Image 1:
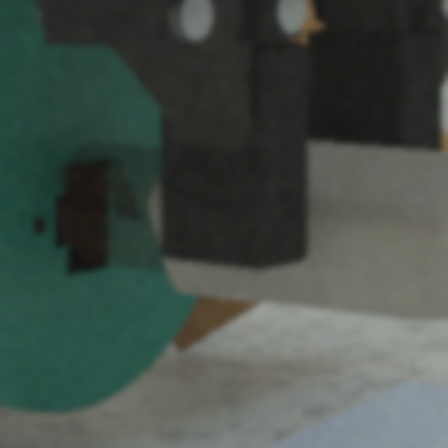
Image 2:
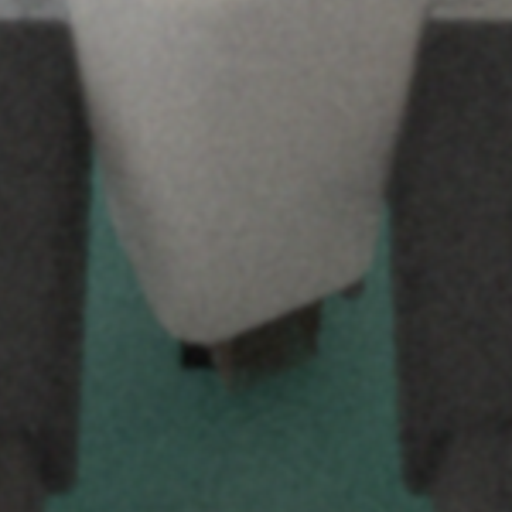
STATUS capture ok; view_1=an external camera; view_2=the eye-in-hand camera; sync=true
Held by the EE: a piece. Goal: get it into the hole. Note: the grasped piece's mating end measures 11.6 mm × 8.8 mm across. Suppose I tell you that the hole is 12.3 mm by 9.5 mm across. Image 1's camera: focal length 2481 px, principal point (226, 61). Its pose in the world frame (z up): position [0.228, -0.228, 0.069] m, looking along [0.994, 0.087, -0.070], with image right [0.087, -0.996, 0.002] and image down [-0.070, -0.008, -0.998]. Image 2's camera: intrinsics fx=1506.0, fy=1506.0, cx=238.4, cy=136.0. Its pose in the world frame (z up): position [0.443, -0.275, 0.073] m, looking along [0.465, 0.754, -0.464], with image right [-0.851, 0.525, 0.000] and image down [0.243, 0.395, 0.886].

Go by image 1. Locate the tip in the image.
(87, 201)

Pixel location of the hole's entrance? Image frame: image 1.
(88, 216)

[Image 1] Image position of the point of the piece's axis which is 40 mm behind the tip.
(393, 232)

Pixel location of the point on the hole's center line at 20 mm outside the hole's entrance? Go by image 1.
(237, 231)

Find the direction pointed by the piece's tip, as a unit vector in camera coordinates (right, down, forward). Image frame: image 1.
[-0.80, -0.04, 0.60]

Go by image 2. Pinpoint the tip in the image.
(239, 308)

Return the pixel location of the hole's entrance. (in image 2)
(231, 287)

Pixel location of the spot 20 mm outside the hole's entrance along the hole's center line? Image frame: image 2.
(220, 164)

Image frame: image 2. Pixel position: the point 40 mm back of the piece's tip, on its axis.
(239, 7)

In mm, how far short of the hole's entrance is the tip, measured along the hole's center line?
0.3 mm

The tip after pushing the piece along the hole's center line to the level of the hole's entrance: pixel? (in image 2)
(239, 310)

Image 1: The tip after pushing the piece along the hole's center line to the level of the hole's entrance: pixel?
(84, 201)

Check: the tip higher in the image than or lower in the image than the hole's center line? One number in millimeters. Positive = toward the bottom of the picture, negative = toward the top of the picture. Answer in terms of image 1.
-1.6

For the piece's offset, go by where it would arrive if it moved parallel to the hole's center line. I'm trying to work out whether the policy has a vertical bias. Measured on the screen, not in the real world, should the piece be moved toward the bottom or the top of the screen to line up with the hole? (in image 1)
Bottom

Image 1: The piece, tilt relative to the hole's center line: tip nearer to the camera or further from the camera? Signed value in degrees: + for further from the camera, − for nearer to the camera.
2

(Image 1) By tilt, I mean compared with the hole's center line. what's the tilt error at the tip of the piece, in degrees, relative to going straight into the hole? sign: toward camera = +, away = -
-2°

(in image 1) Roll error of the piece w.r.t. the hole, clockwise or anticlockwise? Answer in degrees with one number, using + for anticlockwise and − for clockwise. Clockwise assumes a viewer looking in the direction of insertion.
25

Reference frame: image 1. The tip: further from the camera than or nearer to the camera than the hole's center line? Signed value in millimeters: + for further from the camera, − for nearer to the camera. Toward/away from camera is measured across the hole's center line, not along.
-0.9

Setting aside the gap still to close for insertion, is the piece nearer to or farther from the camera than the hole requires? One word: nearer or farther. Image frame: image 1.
nearer

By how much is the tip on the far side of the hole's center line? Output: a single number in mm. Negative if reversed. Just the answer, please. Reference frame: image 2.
-1.8
